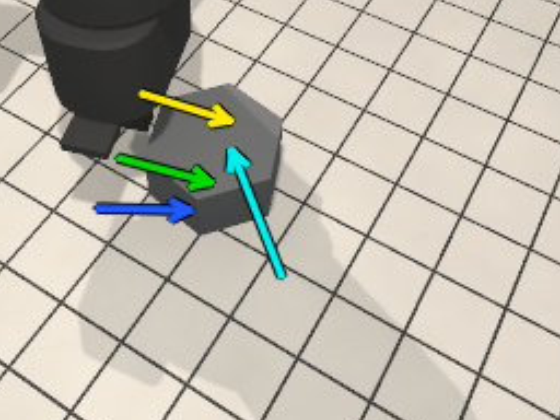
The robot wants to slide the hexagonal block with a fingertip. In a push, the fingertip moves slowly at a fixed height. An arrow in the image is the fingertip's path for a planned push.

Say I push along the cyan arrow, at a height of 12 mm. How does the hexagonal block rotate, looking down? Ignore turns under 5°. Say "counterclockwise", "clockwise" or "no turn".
counterclockwise
